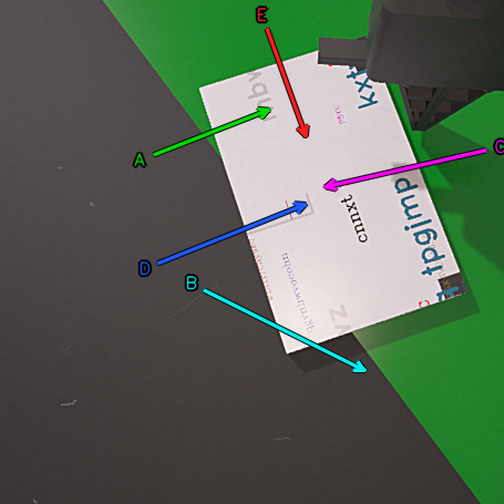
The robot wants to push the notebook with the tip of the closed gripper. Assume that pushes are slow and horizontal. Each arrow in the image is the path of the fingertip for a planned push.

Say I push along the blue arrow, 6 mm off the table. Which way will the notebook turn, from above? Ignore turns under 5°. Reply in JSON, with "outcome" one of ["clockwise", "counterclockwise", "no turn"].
{"outcome": "no turn"}
